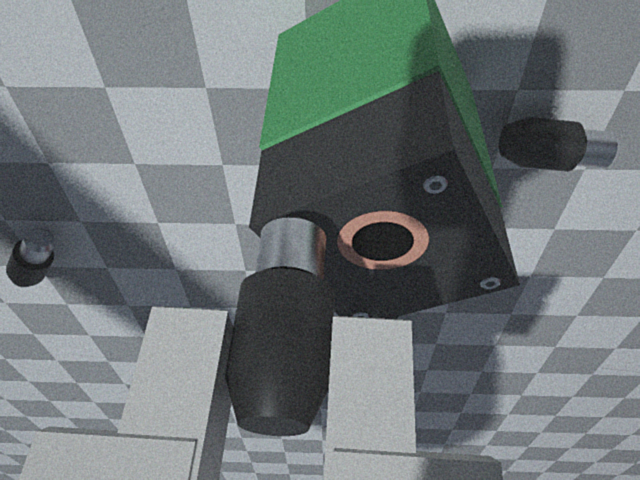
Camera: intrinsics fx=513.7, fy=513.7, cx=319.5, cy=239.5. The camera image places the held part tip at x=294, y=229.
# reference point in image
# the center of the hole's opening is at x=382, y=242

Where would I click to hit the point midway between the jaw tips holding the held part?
x=283, y=330
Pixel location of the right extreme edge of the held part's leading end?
x=316, y=230
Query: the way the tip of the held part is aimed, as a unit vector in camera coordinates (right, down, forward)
[0.06, -0.82, 0.57]
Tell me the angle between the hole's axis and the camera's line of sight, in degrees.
51°
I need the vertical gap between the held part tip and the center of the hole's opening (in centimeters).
0.44 cm
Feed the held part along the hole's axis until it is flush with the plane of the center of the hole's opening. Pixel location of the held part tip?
x=295, y=212
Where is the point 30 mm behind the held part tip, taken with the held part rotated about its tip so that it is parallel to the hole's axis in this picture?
x=281, y=375
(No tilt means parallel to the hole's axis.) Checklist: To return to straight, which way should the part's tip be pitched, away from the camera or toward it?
The tip should be pitched 5° away from the camera.
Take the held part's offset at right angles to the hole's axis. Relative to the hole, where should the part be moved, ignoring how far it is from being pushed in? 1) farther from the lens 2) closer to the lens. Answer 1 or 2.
1
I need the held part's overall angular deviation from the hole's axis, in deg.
5°
